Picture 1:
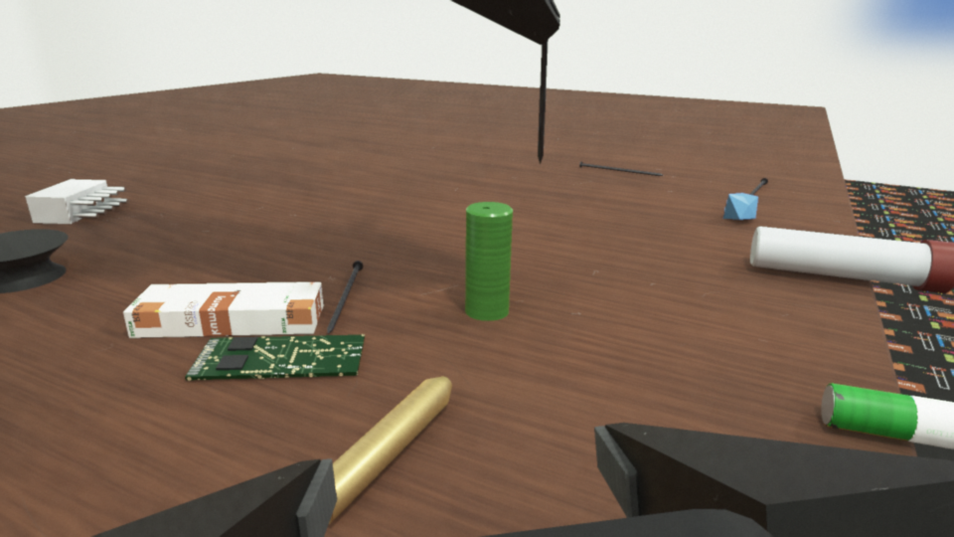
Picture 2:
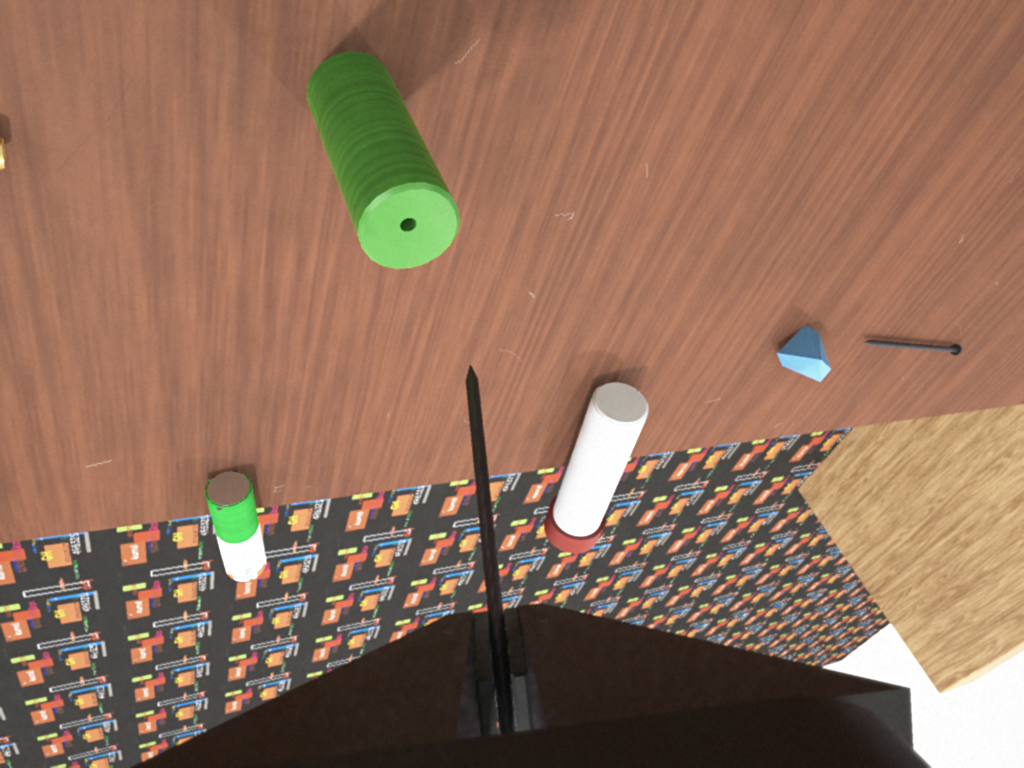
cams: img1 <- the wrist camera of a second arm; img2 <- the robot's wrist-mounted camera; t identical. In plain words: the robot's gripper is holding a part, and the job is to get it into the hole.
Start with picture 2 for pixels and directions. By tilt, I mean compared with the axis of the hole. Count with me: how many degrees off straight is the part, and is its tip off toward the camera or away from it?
3 degrees, away from the camera.
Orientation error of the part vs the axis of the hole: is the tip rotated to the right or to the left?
right
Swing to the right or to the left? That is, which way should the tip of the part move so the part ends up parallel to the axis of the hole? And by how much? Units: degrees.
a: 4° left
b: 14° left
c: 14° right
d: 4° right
b
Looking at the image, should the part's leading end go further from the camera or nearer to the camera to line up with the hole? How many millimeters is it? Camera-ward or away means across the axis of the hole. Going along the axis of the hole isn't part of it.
22.1 mm nearer
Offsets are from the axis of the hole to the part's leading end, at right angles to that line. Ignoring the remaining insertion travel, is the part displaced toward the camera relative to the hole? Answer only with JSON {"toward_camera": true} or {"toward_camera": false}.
{"toward_camera": false}
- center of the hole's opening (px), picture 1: (486, 207)
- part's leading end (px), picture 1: (540, 163)
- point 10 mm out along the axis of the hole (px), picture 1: (486, 184)
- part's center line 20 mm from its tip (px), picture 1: (541, 117)
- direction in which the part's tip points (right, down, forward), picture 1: [0.03, 0.80, 0.60]
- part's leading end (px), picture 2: (470, 365)
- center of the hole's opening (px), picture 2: (408, 224)
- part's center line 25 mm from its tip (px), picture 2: (481, 474)
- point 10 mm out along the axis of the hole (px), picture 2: (423, 259)
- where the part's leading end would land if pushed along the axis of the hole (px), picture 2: (441, 300)
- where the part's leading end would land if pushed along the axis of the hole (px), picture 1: (537, 207)
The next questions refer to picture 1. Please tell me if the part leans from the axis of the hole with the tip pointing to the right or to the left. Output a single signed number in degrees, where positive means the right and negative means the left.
1
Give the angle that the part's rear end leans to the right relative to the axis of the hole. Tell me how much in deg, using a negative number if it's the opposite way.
-1
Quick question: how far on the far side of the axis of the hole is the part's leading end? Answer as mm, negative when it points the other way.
3.0
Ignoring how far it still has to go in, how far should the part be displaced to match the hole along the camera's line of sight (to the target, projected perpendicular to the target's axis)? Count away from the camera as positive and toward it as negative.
-3.0 mm
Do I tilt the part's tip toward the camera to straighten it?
Yes.
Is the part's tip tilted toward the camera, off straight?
No.
